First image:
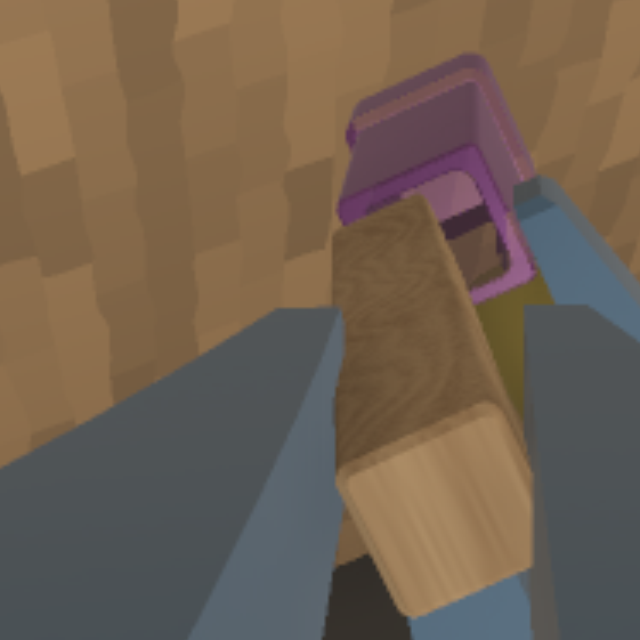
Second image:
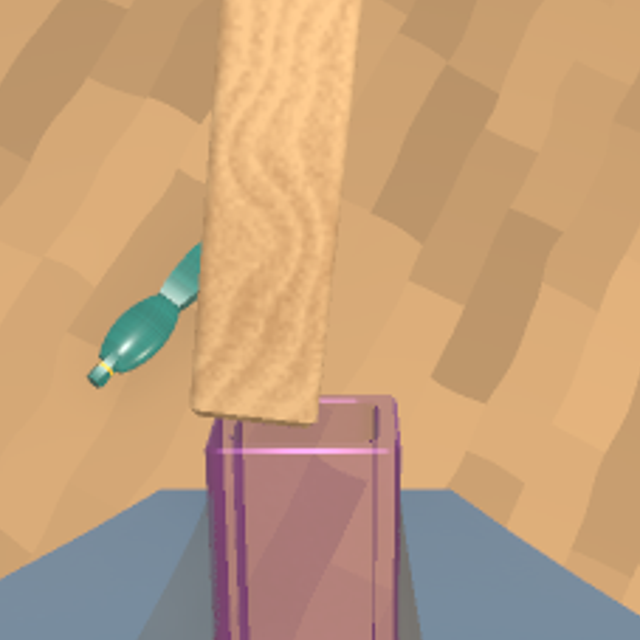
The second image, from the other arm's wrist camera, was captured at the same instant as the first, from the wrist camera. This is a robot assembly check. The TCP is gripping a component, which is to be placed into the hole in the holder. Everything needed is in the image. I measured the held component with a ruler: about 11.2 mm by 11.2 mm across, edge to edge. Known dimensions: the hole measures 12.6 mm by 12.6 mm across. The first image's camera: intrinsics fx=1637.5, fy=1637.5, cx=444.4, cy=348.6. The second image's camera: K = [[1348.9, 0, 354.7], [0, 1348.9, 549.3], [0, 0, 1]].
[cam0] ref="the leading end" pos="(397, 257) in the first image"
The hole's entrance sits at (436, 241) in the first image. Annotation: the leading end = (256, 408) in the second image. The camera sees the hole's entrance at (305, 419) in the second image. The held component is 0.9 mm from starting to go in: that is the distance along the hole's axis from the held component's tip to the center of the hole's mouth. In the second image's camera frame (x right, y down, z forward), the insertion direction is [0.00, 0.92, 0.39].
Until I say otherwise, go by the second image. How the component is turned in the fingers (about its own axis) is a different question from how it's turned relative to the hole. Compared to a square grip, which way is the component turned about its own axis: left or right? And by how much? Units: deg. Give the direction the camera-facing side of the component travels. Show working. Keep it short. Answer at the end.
Across its leading end, its midline runs from (202, 402) to (310, 414)
Square in the fingers, that would run from (209, 397) to (305, 419)
So it's rolled about 23° right
Final answer: right, 23°

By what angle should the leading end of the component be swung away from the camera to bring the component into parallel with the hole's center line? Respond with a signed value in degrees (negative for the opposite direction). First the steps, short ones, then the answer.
If it were straight, the component would be seen about 73° from end-on
It's seen about 75° from end-on
Its tail end leans 75 - 73 = 2° away from the camera, so its leading end points towards the camera
Final answer: 2

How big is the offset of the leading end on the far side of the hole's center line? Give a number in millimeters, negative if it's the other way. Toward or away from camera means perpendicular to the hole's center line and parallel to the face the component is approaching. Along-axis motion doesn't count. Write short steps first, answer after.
The second image: leading end at (256, 408), hole at (305, 419)
The first image: leading end at (397, 257), hole at (436, 241)
Let g be the gap along the axis, d the offset away from the second image's camera, and s the offset to the right in the second image
s ≈ -4.4 mm
In the second image it looks 1.1 mm out along the axis: 0.95 g + 0.3 d + 0.01 s = 1.1
In the first image it looks 2.0 mm out along the axis: 0.28 g - 0.81 d - 0.51 s = 2.0
Solving: g = 1.0 mm, d = 0.6 mm
Final answer: 0.6

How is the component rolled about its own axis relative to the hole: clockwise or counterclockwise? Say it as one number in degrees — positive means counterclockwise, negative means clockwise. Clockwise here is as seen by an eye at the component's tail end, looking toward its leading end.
-1

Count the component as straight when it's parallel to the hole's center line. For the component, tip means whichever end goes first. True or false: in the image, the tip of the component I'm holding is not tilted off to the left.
False
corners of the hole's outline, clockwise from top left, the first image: (358, 213), (466, 165), (514, 269), (408, 315)
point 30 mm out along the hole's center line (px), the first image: (430, 335)
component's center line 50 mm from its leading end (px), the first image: (424, 387)
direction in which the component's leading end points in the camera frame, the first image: [-0.07, -0.26, 0.96]
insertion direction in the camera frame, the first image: [0.01, -0.34, 0.94]
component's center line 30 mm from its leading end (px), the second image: (288, 57)
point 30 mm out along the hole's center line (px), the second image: (300, 67)
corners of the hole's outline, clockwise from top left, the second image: (241, 399), (374, 399), (376, 441), (229, 441)
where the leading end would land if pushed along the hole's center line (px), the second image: (256, 418)
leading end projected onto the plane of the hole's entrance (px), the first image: (397, 255)

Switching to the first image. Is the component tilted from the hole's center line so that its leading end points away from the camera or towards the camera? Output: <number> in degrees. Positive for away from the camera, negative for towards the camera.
6

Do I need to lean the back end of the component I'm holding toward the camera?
No.
